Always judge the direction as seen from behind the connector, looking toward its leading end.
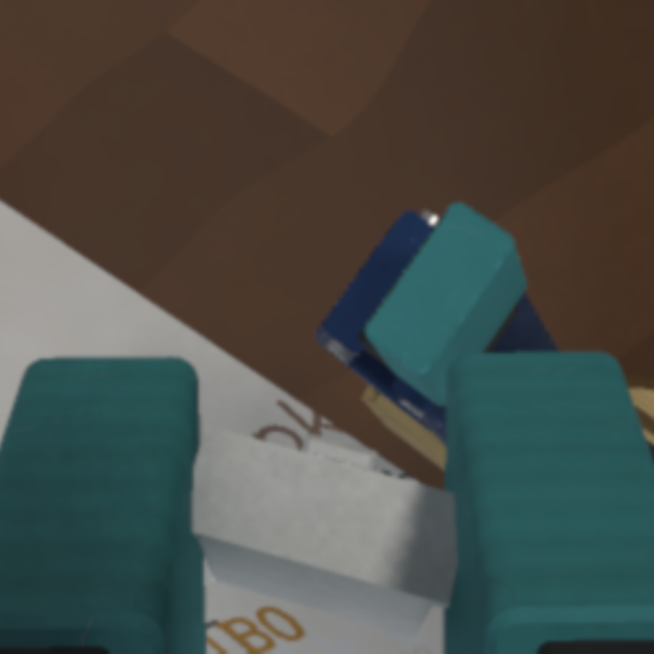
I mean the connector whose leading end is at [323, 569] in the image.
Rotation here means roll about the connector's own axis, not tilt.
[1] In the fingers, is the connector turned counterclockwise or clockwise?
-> clockwise
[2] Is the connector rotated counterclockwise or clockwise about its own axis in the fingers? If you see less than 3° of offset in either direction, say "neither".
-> clockwise
